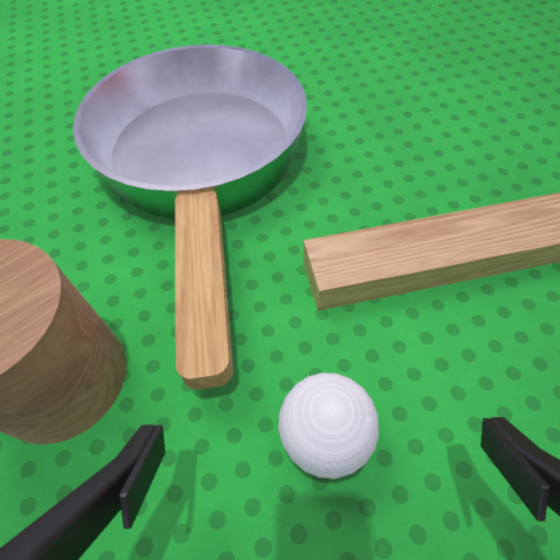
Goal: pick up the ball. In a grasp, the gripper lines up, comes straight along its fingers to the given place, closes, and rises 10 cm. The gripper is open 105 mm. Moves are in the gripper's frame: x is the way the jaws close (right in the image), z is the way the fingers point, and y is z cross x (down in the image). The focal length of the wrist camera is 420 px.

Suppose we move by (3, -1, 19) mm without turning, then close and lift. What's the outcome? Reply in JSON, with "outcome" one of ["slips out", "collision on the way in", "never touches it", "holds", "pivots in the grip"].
{"outcome": "slips out"}
